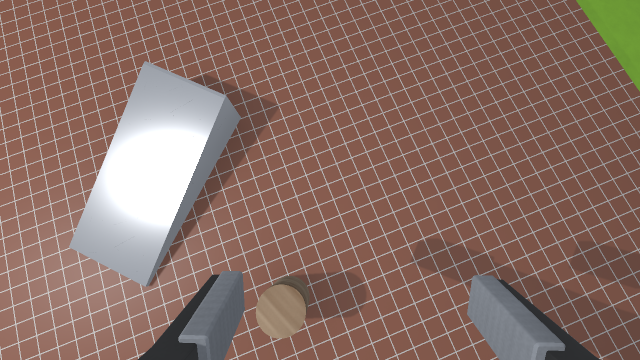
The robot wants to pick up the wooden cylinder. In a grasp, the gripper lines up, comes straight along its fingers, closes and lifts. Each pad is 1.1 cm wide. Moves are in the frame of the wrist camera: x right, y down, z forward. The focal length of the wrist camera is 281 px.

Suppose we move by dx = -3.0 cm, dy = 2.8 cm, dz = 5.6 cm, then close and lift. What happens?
It's held firmly, and lifts cleanly.
